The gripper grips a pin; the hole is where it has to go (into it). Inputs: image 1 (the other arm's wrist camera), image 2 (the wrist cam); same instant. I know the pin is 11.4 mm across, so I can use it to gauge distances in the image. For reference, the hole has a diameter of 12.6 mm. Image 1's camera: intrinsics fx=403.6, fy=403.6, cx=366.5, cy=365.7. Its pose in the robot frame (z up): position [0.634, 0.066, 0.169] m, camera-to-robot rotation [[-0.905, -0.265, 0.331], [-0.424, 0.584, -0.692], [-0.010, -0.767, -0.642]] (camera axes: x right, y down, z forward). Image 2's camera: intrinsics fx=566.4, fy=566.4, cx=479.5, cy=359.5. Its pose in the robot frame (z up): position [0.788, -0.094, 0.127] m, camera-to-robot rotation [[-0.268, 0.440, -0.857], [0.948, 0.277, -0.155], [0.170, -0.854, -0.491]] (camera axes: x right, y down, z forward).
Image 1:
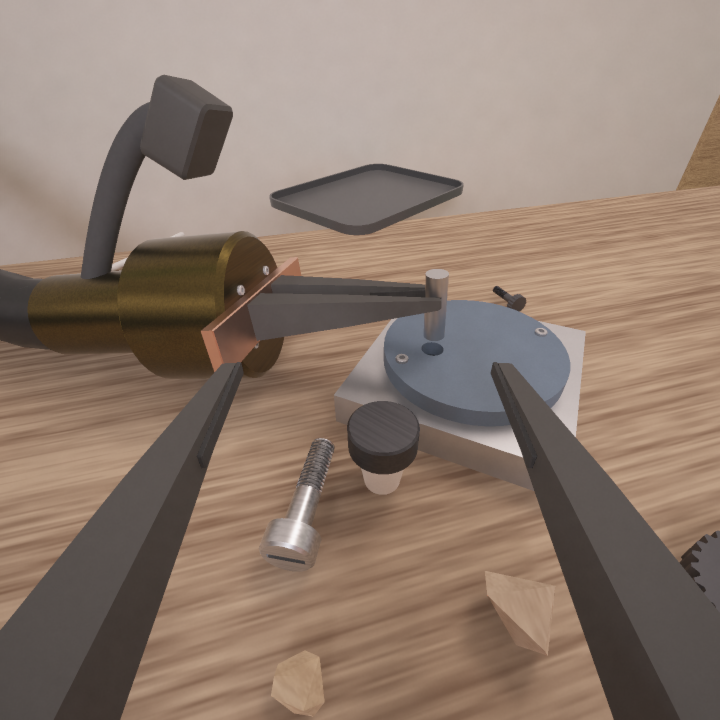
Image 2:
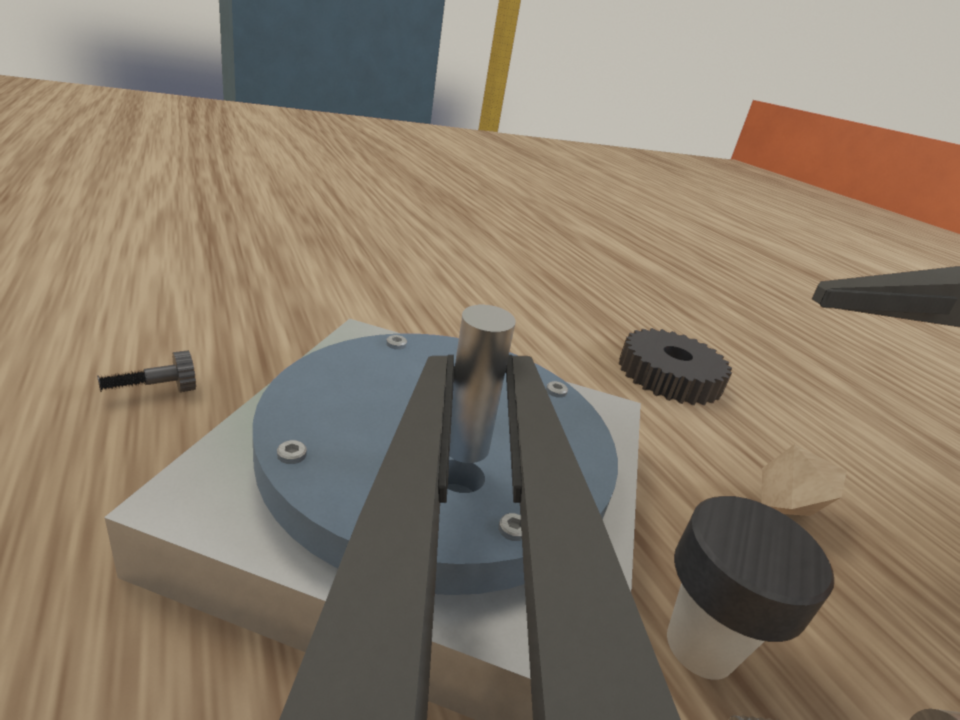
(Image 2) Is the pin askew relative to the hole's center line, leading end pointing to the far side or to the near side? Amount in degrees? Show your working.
If it were straight, the pin would be seen about 52° from end-on
It's seen about 49° from end-on
Its rear end leans 52 - 49 = 3° to the near side, so its leading end points to the far side
Answer: Far side, 3°
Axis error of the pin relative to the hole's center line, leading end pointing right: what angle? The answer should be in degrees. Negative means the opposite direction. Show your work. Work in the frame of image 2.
Leading end at (466, 446)
30 mm back along its center line: (484, 343)
If it were straight, that would be at (488, 340)
The difference has a component of 2.9 px left
At about 4.6 px/mm, that's 2.9 / 4.6 = 0.6 mm
Its rear end leans asin(0.6 / 30) = 1° that way, so its leading end points right
Answer: 1
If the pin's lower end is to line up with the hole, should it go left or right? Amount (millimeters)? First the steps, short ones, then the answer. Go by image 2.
Leading end at (466, 446), hole at (460, 475)
Gap along the axis ≈ 9.4 mm
Pushed straight in, it lands at (460, 475)
Its miss has a component of 0.1 px left
Scale that way ≈ 3.95 px/mm
Offset = 0.1 / 3.95 = 0.0 mm
Answer: 0.0 mm
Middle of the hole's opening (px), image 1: (432, 348)
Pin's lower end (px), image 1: (434, 335)
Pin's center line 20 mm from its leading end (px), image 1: (435, 303)
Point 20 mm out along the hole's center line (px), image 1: (436, 318)
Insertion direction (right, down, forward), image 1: [0.01, 0.77, 0.64]
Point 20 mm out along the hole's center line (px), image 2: (473, 411)
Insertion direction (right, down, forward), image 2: [-0.17, 0.85, 0.49]
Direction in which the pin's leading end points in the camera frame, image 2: [-0.14, 0.83, 0.54]
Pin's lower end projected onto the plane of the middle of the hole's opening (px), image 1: (432, 348)
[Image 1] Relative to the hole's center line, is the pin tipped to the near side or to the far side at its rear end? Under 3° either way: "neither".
neither
